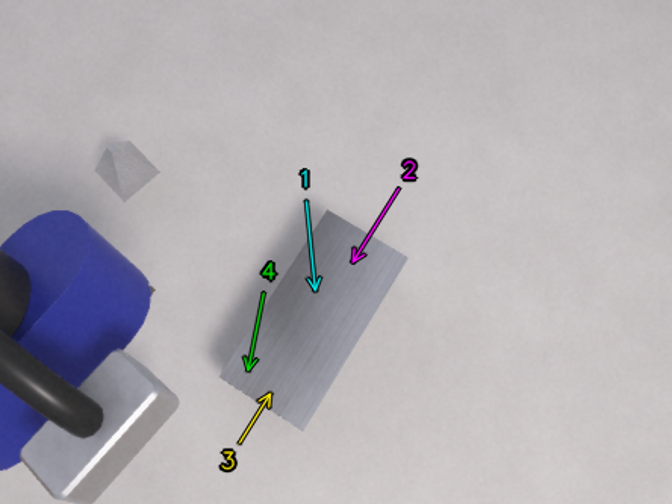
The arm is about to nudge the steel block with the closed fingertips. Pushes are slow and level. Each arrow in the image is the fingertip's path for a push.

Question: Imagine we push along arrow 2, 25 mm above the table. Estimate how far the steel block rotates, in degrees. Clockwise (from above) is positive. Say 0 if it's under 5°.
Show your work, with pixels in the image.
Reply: The push goes from (398, 188) to (353, 261).
In the image, it goes mostly down.
The center of mass is at (314, 322).
The push's line passes through the center of mass.
Pushing down, through the center of mass, slides it with almost no turn.
Answer: 0
